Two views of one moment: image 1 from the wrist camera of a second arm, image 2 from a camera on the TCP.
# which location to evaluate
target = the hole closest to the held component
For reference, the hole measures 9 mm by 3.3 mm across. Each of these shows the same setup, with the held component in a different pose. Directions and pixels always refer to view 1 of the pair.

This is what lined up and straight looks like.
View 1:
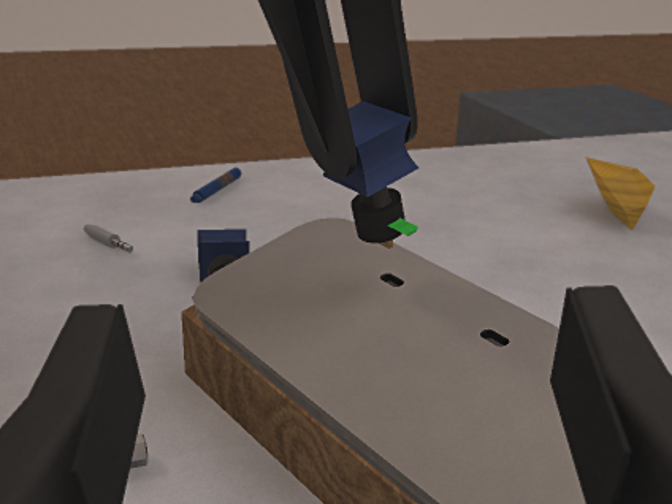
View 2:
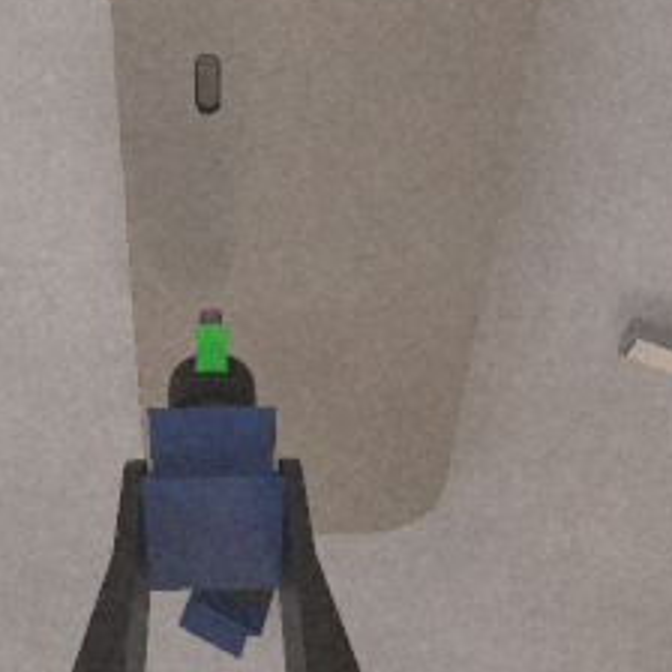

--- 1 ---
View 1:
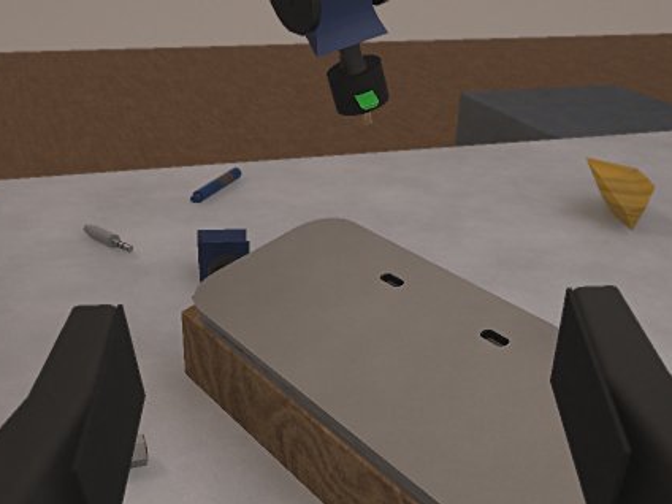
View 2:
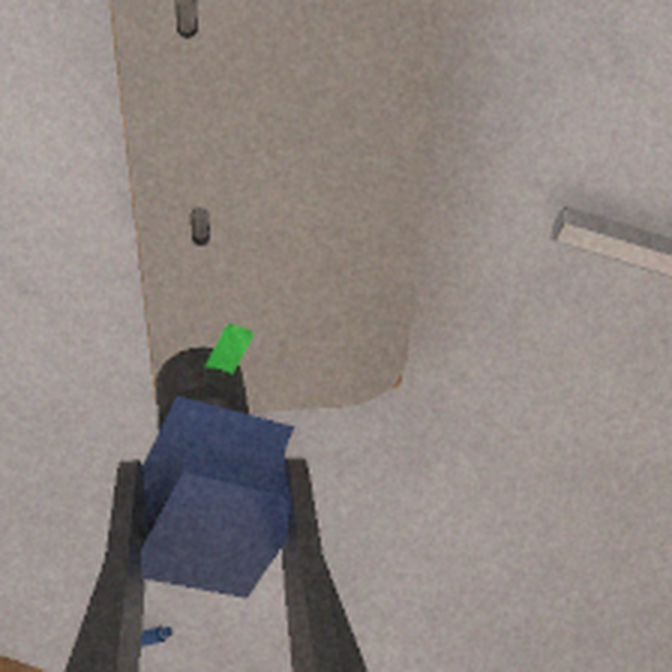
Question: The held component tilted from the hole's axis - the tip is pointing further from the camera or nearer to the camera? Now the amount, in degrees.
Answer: nearer, 1°
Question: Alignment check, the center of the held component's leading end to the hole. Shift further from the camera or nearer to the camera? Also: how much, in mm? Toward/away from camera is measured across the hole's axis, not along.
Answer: 0 mm
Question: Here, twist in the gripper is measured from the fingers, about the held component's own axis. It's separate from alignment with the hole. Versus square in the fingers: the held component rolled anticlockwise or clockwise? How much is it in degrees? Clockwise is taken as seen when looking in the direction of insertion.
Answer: clockwise, 23°
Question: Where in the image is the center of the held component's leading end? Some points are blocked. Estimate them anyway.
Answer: (367, 120)
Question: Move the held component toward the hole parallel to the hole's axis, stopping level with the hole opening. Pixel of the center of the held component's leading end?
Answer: (398, 278)
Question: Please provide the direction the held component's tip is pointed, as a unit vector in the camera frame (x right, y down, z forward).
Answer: [0.26, 0.74, 0.62]
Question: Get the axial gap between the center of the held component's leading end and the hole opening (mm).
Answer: 55 mm

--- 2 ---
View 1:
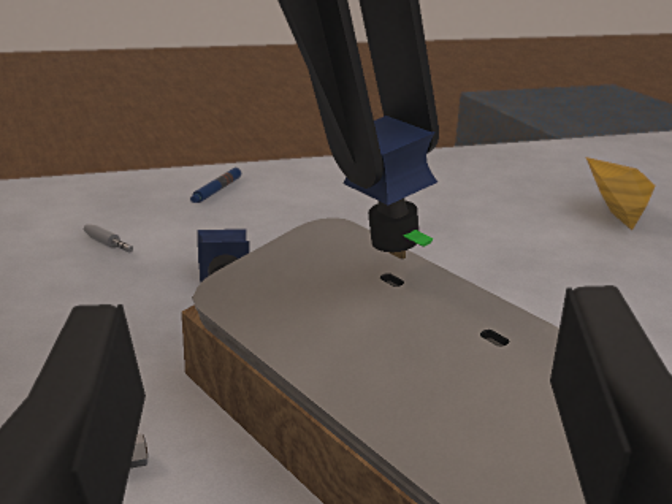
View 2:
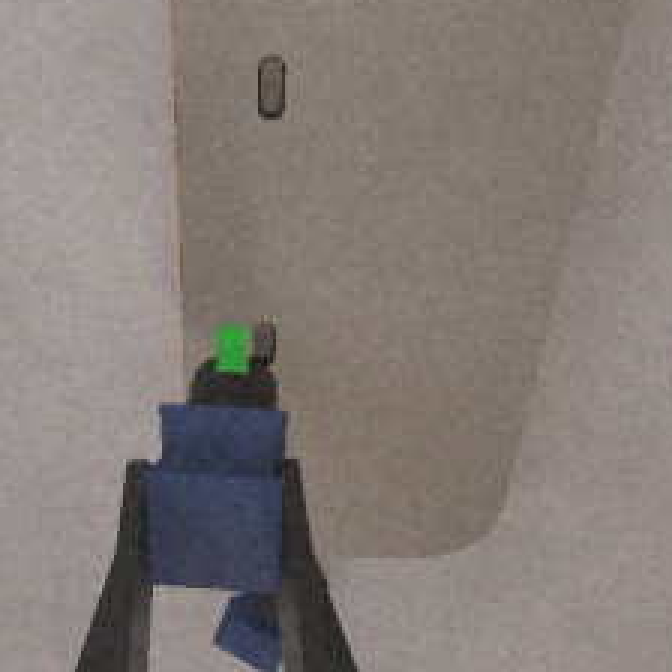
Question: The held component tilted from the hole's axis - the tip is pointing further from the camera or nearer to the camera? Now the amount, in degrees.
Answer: nearer, 2°
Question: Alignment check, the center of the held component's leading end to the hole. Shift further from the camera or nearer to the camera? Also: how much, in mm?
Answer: nearer, 4 mm
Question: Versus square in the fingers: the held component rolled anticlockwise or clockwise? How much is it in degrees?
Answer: 0°
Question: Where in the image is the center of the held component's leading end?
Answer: (396, 254)
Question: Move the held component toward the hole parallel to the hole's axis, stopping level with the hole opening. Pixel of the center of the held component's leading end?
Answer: (400, 270)
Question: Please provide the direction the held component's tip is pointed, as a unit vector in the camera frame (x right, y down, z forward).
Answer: [0.13, 0.79, 0.60]
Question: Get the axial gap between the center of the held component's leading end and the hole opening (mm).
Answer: 6 mm

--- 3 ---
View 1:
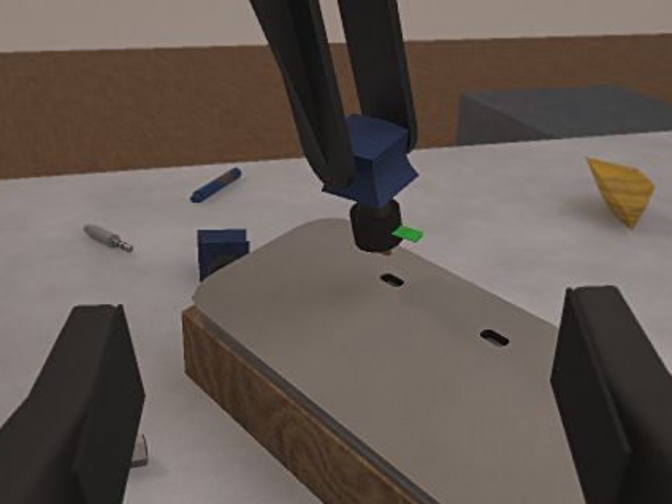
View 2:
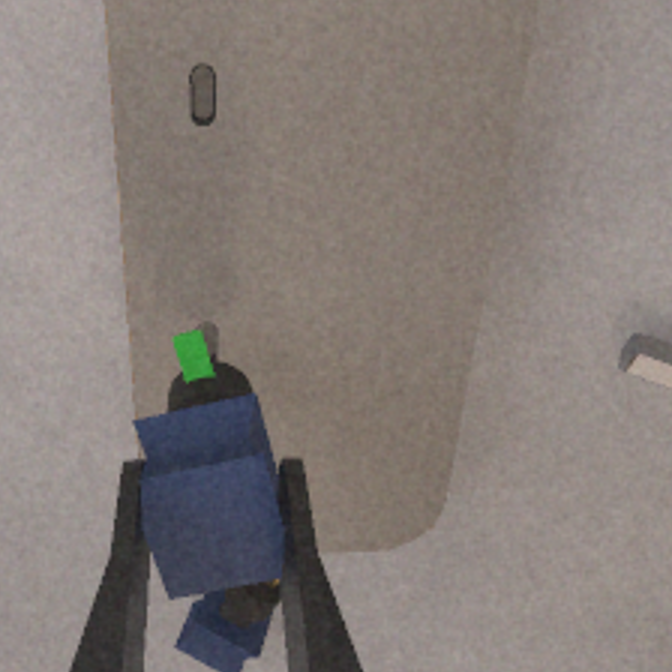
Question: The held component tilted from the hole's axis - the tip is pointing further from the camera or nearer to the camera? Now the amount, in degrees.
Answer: further, 3°
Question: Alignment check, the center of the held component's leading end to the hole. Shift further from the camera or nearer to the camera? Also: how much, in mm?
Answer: nearer, 1 mm
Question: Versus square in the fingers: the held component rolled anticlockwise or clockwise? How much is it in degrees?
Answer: anticlockwise, 14°
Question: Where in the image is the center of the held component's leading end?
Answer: (381, 251)
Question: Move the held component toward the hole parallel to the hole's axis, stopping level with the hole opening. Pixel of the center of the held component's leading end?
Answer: (386, 278)
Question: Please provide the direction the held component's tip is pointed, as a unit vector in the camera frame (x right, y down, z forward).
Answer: [0.17, 0.71, 0.68]
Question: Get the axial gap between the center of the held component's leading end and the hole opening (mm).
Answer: 11 mm

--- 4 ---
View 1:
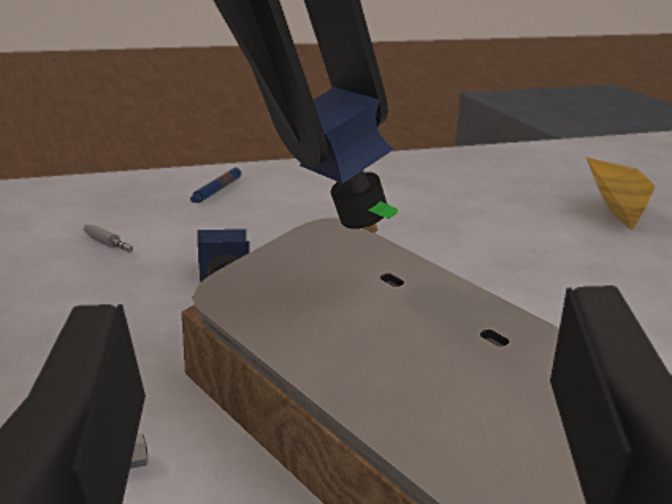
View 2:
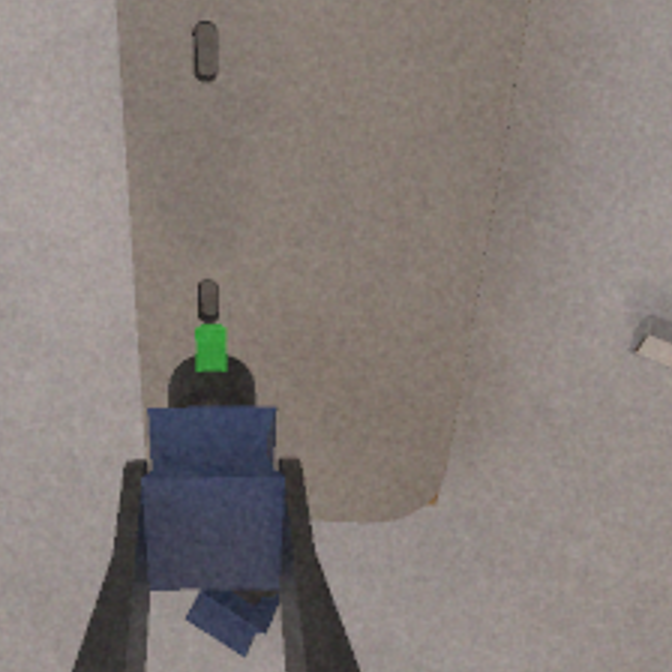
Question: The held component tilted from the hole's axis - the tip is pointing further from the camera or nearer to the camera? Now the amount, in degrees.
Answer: further, 1°
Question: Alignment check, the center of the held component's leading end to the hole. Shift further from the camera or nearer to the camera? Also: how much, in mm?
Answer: nearer, 2 mm
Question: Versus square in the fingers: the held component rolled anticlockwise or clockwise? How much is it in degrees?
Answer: 0°
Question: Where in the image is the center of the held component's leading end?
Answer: (369, 228)
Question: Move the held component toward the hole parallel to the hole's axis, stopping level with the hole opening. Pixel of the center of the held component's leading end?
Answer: (379, 278)
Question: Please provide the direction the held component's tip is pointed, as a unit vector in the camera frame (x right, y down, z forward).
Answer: [0.30, 0.72, 0.63]
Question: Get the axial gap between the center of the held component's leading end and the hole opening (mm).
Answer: 19 mm

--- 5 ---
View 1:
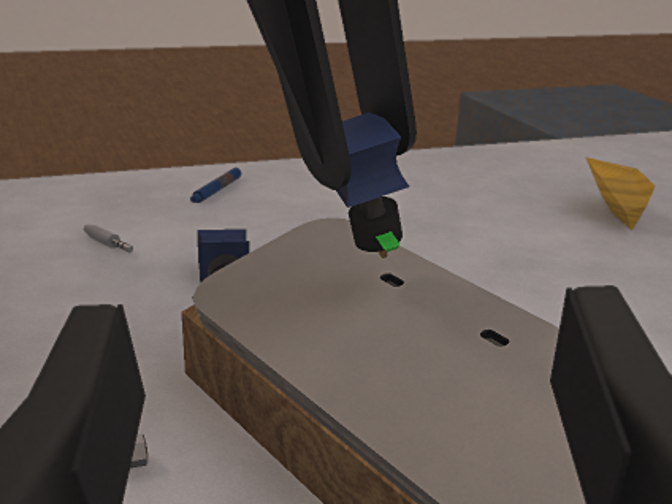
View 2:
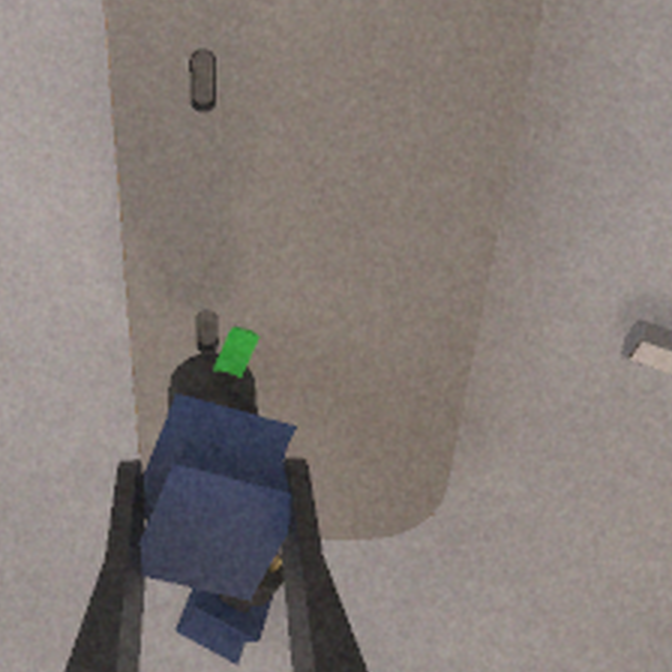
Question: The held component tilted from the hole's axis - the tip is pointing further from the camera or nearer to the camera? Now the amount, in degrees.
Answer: 0°
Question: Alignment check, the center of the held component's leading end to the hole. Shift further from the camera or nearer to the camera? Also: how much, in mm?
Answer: nearer, 1 mm
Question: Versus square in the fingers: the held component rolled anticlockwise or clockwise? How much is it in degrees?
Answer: clockwise, 20°
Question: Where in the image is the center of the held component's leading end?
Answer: (381, 252)
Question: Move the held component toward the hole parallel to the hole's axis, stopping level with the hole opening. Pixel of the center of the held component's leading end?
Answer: (387, 279)
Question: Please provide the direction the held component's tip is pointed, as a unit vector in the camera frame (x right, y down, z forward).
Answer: [0.21, 0.75, 0.63]
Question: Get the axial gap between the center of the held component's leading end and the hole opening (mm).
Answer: 11 mm
